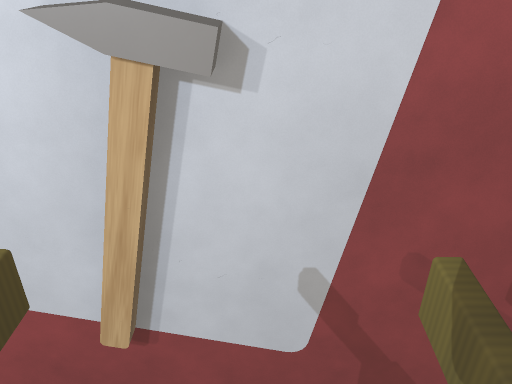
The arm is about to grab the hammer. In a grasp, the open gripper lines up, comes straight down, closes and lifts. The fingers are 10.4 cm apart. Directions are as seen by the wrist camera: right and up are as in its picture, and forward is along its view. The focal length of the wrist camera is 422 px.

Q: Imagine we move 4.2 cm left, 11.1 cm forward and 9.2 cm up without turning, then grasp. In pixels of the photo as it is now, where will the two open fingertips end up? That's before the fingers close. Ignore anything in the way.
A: [59, 60] and [258, 62]

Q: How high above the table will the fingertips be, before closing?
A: 1.3 cm

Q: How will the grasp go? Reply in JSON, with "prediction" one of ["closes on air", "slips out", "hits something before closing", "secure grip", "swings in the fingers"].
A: {"prediction": "secure grip"}

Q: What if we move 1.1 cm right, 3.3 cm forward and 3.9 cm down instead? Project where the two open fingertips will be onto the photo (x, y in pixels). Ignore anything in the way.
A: [109, 373] and [417, 380]

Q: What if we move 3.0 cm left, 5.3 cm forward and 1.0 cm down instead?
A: [19, 276] and [290, 281]
